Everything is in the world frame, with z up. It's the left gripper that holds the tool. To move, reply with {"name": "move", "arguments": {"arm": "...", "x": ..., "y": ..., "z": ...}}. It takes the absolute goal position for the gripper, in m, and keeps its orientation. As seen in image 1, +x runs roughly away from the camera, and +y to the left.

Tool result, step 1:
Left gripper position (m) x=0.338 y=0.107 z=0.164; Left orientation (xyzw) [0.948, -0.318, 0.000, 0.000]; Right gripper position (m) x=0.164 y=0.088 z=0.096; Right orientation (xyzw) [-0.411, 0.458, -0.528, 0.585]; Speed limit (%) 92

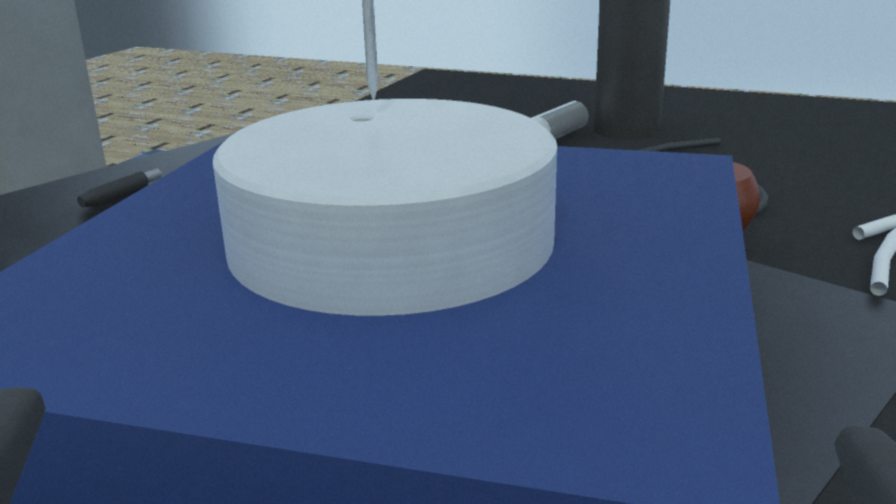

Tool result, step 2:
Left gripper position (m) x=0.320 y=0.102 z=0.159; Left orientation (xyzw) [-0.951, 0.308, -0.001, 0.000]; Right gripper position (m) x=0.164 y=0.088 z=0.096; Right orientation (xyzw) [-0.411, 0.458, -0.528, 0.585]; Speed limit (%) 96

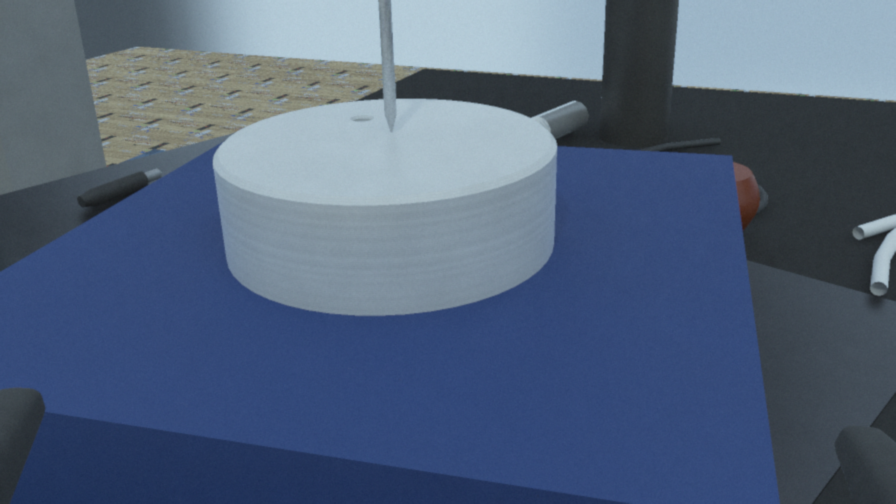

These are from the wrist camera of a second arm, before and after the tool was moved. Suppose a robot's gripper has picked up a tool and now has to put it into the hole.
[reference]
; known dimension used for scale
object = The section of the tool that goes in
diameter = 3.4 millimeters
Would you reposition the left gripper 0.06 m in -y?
{"name": "move", "arguments": {"arm": "left", "x": 0.320, "y": 0.042, "z": 0.159}}
